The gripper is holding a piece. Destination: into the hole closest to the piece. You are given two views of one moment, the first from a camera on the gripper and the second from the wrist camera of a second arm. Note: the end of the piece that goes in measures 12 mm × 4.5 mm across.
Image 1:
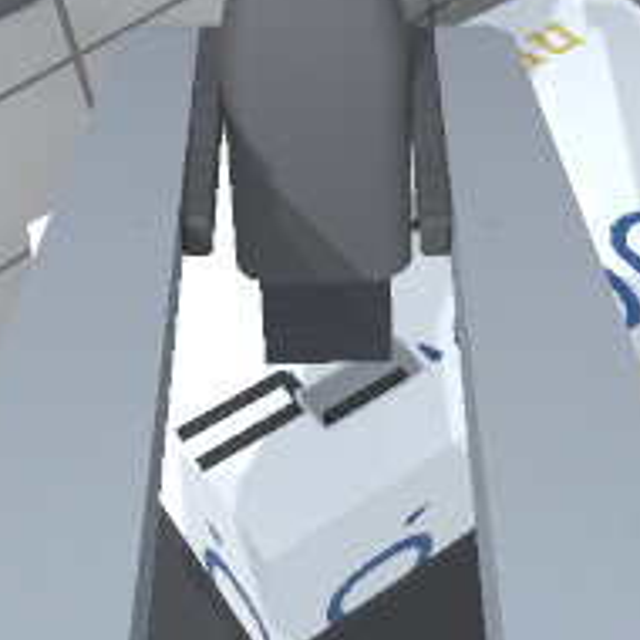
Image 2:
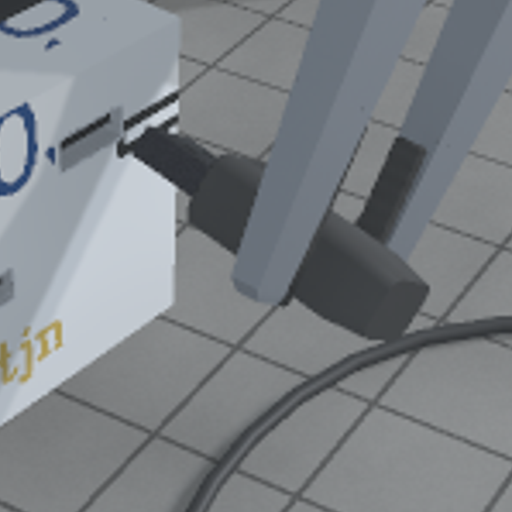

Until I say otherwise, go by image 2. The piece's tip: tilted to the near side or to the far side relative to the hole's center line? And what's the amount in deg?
near side, 3 deg

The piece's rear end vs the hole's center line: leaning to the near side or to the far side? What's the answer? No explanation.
far side

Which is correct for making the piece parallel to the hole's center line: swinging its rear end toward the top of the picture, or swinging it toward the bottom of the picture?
up

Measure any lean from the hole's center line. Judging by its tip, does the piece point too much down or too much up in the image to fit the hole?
up

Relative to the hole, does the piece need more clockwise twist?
No.

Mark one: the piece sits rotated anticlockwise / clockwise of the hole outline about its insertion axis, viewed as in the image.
clockwise

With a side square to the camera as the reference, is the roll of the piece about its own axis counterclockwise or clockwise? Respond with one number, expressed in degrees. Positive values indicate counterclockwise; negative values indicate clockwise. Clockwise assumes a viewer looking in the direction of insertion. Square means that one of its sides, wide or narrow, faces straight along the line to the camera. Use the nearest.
9

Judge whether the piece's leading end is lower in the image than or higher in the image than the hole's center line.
higher

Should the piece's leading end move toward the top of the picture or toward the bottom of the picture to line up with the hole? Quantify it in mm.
down, 3.2 mm

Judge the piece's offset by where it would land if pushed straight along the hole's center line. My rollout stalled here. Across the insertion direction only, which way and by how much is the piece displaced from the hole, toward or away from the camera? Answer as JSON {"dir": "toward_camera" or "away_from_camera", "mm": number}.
{"dir": "away_from_camera", "mm": 3.1}

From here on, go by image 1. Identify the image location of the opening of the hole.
x=361, y=381

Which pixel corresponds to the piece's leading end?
x=329, y=347

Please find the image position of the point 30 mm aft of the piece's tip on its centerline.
x=316, y=80

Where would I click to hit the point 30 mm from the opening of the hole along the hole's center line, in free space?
x=367, y=161

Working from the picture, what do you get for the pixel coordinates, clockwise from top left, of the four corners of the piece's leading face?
x=266, y=332, x=391, y=329, x=393, y=363, x=265, y=366

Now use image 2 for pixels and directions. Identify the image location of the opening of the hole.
x=91, y=139

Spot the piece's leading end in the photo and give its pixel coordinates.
x=161, y=146

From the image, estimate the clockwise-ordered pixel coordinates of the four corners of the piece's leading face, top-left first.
x=146, y=123, x=190, y=138, x=174, y=167, x=130, y=154

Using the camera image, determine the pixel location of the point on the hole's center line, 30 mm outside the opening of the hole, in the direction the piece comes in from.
x=264, y=225

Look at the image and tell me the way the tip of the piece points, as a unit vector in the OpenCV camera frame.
[-0.72, -0.60, 0.36]

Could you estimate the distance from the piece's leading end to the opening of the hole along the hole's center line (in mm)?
8.7 mm

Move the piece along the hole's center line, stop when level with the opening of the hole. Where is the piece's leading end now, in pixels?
x=113, y=122

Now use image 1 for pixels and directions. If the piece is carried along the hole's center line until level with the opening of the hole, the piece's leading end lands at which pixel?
x=328, y=406

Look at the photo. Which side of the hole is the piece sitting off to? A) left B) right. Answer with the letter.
A

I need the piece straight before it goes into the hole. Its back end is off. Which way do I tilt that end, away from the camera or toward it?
Toward the camera.

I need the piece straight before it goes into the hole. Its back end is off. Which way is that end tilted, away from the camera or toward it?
Away from the camera.
